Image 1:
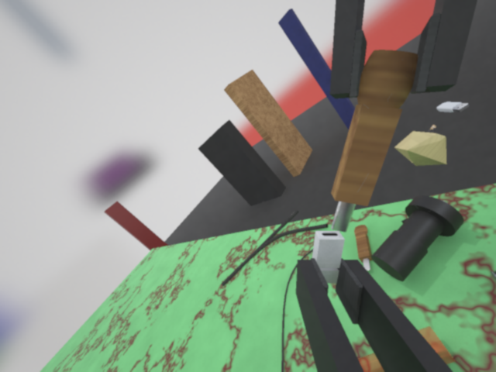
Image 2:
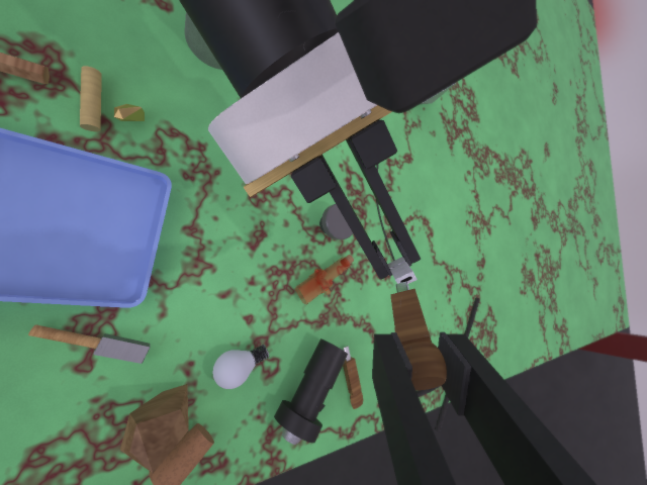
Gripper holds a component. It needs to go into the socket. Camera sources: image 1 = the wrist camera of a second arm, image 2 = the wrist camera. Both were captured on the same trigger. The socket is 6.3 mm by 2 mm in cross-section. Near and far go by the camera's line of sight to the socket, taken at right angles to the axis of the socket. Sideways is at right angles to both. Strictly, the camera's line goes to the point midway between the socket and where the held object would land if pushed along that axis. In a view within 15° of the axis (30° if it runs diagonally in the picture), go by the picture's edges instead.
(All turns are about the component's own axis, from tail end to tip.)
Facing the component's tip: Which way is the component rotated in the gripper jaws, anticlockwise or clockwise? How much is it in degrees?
clockwise, 22°
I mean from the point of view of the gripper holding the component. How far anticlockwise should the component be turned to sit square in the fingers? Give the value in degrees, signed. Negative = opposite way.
-22
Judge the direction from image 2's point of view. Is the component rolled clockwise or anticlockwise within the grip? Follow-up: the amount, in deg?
anticlockwise, 22°
